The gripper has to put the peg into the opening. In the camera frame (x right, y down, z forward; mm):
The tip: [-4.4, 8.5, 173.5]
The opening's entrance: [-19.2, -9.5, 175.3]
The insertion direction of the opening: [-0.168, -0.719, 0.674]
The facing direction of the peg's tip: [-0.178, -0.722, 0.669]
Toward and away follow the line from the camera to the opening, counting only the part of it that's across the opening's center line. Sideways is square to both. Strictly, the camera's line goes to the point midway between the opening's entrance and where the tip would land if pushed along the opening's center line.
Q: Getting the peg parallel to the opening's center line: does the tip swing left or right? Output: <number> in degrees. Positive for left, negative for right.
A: -1
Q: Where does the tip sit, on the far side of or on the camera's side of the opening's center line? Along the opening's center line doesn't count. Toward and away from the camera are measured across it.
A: far side
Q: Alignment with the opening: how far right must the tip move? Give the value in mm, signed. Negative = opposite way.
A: -11.4
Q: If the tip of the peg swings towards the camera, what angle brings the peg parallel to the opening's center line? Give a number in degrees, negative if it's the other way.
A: 0
